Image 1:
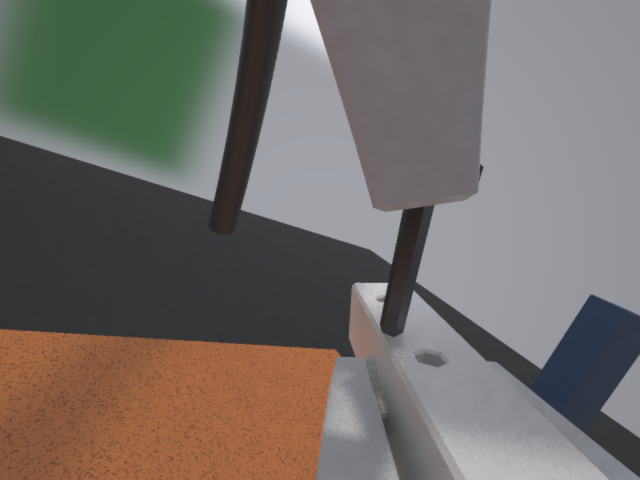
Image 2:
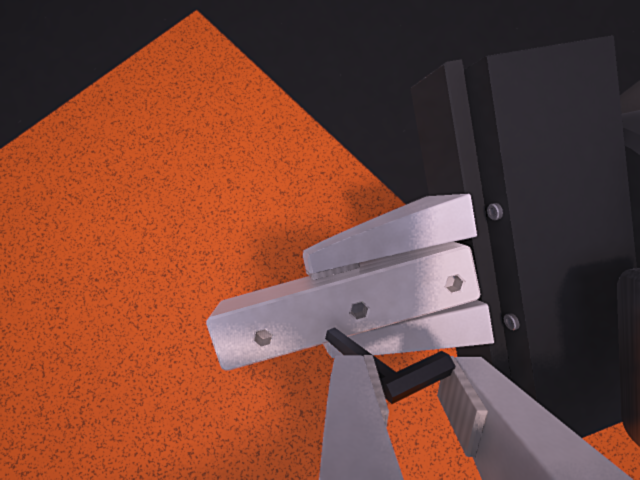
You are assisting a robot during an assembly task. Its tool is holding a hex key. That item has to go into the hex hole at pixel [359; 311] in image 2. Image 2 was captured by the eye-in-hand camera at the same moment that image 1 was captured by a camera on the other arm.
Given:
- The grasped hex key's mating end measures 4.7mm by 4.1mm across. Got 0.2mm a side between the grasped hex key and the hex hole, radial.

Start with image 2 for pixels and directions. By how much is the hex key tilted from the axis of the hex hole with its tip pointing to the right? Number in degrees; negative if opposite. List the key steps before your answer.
Tip at [332, 335]
30 mm back along its center line: [385, 377]
If it were straight, that would be at [346, 395]
The difference has a component of 42.9 px to the right
At about 5.03 px/mm, that's 42.9 / 5.03 = 8.5 mm
Its back end leans asin(8.5 / 30) = 16° that way, so its tip points to the left
Answer: -16

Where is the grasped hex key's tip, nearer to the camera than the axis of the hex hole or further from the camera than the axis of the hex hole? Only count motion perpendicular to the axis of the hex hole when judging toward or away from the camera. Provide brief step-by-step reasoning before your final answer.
Image 2: tip at [332, 335], hex hole at [359, 311]
Image 1: tip at [390, 329], hex hole at [430, 357]
Let g be the gap along the axis, d the offset away from image 2's camera, and s the offset to the right in image 2
s ≈ -9.4 mm
In image 2 it looks 2.5 mm out along the axis: 0.36 g + 0.93 d + 0.12 s = 2.5
In image 1 it looks 3.6 mm out along the axis: 0.89 g - 0.21 d - 0.4 s = 3.6
Solving: g = 0.7 mm, d = 3.6 mm
Answer: further
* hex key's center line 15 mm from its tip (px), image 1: [405, 262]
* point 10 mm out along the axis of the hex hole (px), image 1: [436, 301]
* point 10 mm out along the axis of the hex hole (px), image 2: [366, 324]
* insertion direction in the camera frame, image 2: [-0.06, -0.13, 0.99]
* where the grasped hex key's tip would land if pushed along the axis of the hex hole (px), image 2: [332, 334]
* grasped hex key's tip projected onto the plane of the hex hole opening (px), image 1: [390, 333]
